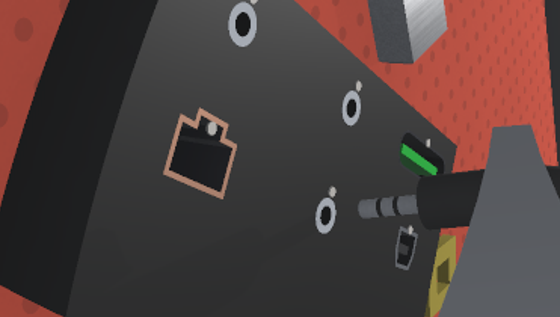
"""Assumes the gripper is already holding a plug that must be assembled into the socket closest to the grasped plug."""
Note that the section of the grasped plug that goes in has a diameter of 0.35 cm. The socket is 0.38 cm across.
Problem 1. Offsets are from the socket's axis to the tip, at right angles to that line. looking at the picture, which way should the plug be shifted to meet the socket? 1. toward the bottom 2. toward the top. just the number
1
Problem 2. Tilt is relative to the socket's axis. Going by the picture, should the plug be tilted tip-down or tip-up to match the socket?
tip-up
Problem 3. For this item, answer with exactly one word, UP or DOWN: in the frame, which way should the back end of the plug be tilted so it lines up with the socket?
DOWN
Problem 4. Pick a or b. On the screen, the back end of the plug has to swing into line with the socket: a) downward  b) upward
a
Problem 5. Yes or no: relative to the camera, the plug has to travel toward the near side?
Yes
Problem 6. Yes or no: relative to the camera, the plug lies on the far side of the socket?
Yes
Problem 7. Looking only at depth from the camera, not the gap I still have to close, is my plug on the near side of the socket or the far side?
It's on the far side.
